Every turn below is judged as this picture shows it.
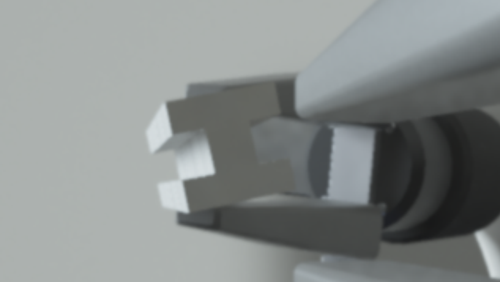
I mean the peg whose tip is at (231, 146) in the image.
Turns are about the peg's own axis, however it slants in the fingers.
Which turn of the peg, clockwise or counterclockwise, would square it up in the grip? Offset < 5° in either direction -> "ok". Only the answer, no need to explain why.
clockwise
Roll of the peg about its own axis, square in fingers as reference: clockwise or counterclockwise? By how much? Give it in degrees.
counterclockwise, 16°
